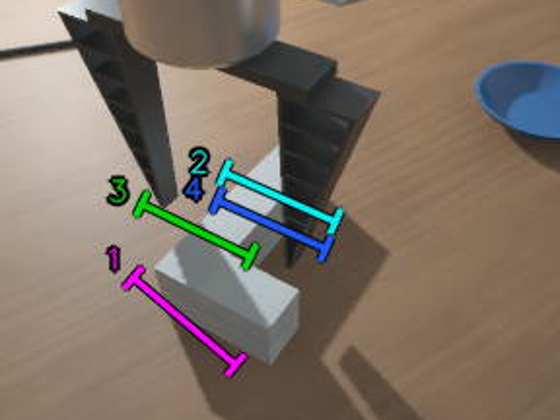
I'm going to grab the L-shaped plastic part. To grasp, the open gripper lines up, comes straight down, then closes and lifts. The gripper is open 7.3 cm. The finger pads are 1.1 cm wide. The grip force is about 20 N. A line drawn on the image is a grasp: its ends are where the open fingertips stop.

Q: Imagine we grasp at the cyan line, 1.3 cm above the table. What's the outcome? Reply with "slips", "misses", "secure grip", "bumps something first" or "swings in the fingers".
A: secure grip
